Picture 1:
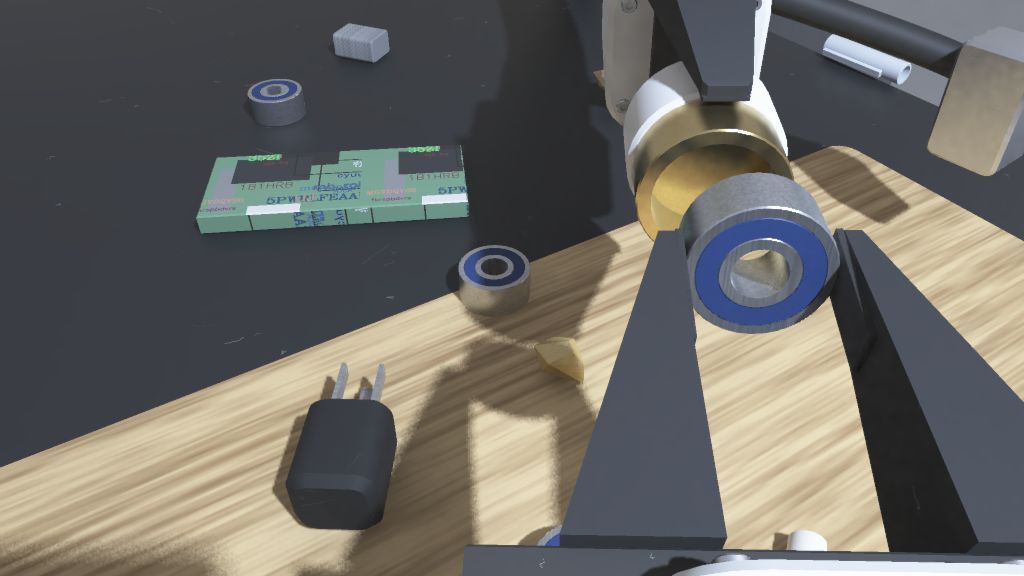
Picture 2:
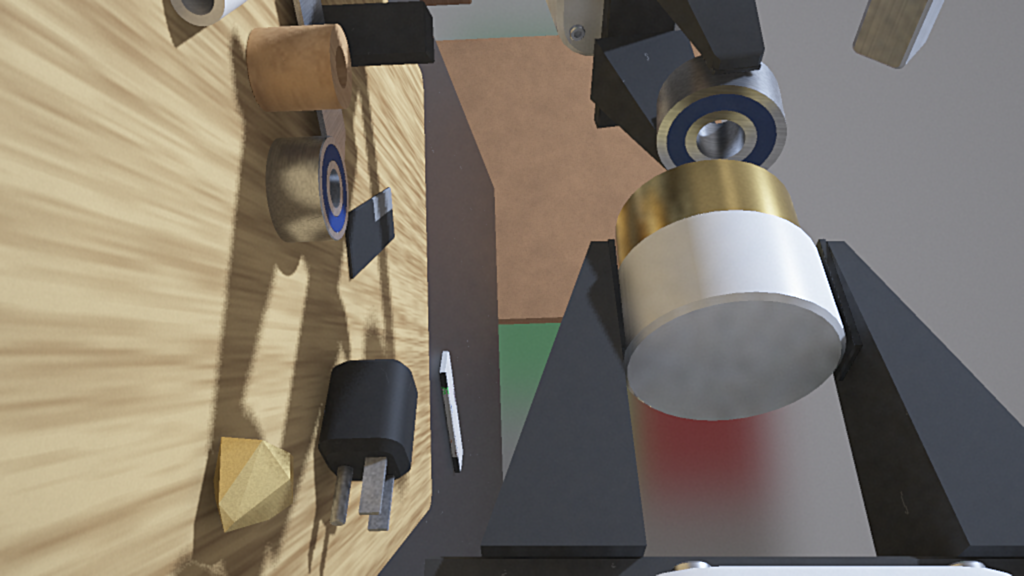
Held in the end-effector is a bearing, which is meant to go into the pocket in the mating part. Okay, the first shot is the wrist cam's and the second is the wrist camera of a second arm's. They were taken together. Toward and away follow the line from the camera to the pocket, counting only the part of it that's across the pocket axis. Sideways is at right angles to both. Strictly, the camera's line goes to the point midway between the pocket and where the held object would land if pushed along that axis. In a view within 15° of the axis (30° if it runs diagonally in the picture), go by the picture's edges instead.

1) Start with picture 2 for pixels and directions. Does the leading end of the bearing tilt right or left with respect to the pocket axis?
left

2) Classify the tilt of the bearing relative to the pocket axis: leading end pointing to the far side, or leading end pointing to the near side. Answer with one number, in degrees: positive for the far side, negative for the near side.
-4

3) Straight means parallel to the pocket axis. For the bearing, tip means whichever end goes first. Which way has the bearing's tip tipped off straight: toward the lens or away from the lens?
Toward the lens, by 4°.

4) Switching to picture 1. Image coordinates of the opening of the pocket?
(714, 199)

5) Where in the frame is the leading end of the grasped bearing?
(749, 237)

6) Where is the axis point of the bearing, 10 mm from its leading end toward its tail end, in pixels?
(756, 262)

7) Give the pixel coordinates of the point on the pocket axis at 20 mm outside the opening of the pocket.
(726, 250)

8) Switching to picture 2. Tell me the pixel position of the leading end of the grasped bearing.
(720, 140)

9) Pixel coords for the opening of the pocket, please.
(702, 225)

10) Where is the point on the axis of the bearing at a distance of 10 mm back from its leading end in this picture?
(718, 114)

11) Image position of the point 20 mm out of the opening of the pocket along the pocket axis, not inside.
(689, 164)

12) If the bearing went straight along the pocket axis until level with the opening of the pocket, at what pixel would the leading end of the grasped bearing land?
(740, 215)

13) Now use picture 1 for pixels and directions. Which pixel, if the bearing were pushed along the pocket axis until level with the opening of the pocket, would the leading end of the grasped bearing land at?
(731, 172)
